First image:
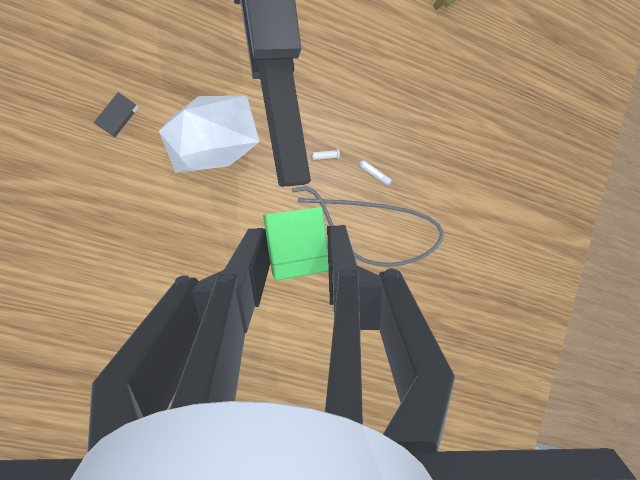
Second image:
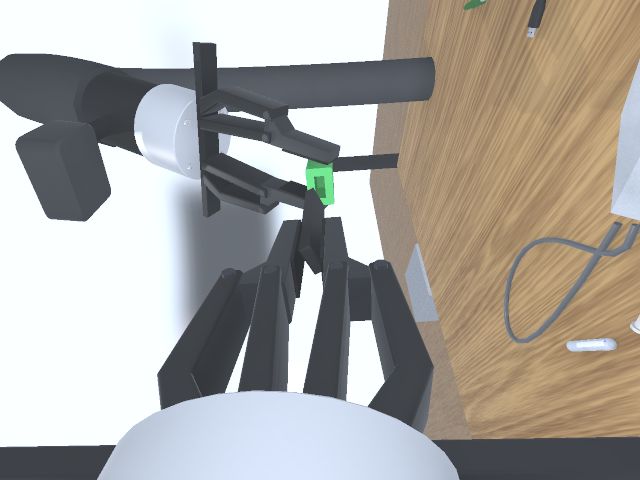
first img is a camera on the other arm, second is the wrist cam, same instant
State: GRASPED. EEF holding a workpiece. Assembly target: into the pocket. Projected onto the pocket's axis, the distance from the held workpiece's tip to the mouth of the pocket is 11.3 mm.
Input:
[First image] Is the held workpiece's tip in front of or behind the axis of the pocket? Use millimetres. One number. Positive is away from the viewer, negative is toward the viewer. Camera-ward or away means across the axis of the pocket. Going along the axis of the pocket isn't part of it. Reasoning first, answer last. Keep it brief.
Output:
The first image: tip at (295, 185), pocket at (291, 211)
The second image: tip at (315, 198), pocket at (320, 187)
Let g be the gap along the axis, d the offset away from the first image's camera, and s the offset to the right in the first image
s ≈ 3.4 mm
In the first image it looks 11.3 mm out along the axis: 1.0 g = 11.3
In the second image it looks -2.5 mm across the axis (right is positive): 1.0 d + 0.03 s = -2.5
Solving: g = 11.3 mm, d = -2.6 mm
=> -2.6

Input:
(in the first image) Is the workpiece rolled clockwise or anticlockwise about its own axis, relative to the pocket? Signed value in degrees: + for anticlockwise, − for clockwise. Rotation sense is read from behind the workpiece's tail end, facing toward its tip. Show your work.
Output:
Across its tip, its midline runs from (283, 186) to (306, 184)
Matched to the pocket, that would run from (282, 187) to (308, 183)
So it's rolled about 24° anticlockwise
=> 24

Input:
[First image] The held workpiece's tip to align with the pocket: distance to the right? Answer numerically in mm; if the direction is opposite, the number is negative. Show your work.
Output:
Tip at (295, 185), pocket at (291, 211)
Gap along the axis ≈ 11.3 mm
Pushed straight in, it lands at (298, 210)
Its miss has a component of 7.5 px to the right
Scale that way ≈ 2.18 px/mm
Offset = 7.5 / 2.18 = 3.4 mm
=> -3.4

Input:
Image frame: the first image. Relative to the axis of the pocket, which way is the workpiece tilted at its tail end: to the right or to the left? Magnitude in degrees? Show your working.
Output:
Tip at (295, 185)
50 mm back along its center line: (276, 72)
If it were straight, that would be at (278, 70)
The difference has a component of 3.0 px to the left
At about 2.29 px/mm, that's 3.0 / 2.29 = 1.3 mm
Its tail end leans asin(1.3 / 50) = 1° that way, so its tip points to the right
=> Left, 1°

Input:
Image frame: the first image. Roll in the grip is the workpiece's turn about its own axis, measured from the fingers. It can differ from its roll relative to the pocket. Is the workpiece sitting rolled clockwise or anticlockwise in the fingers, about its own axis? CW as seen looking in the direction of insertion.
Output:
Anticlockwise

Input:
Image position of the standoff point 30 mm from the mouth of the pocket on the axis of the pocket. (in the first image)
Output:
(281, 145)

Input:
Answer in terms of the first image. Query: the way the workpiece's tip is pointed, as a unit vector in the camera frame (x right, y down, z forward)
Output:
[0.16, 0.98, 0.07]

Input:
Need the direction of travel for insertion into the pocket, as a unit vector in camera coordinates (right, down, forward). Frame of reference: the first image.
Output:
[0.14, 0.99, 0.10]

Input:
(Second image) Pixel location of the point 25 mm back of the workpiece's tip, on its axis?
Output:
(314, 213)

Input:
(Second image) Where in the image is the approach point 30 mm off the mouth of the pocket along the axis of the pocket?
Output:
(318, 205)

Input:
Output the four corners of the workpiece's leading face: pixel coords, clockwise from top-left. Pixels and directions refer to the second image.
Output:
(307, 191), (312, 188), (322, 204), (317, 207)

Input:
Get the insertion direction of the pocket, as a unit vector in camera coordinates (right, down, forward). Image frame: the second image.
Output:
[0.03, -0.48, 0.87]

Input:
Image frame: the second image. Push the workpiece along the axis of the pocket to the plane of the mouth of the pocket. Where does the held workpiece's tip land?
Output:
(315, 192)

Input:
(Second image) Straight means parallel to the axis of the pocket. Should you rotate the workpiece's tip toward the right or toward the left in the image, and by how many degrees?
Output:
Toward the right, 2°

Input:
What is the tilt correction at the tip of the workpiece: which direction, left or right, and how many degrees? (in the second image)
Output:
Right, 2°

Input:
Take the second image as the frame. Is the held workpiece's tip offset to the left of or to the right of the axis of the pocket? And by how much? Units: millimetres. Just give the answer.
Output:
Left, 2.4 mm

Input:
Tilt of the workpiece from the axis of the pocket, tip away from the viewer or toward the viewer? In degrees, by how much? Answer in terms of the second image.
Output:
Away, 2°

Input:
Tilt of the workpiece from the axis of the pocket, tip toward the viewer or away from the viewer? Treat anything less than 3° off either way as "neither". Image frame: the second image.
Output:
neither
